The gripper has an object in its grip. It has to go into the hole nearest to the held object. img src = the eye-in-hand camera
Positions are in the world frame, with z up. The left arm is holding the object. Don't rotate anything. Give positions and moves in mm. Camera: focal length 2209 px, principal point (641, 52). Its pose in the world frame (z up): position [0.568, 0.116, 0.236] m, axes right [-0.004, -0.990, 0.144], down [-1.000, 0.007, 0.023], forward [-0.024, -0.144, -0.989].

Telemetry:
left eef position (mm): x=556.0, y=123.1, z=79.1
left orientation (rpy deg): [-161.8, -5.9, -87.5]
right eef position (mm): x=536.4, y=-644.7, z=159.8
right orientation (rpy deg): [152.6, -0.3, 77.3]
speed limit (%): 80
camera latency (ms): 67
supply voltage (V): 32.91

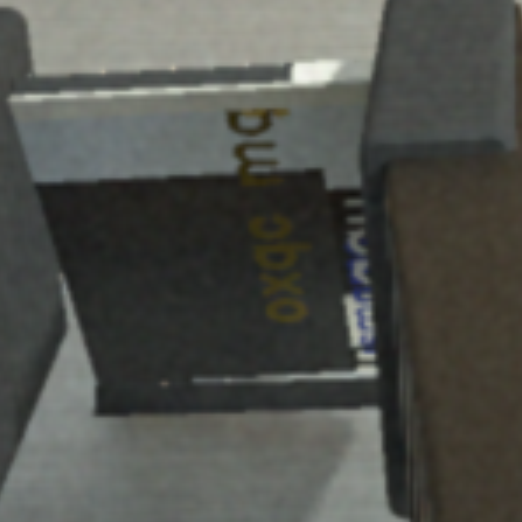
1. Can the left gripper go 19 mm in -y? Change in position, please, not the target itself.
x=0.0, y=-19.0, z=0.0
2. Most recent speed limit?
80%
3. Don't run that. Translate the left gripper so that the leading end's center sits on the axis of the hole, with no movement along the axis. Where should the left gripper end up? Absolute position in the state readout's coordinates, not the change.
x=556.0, y=123.1, z=79.1
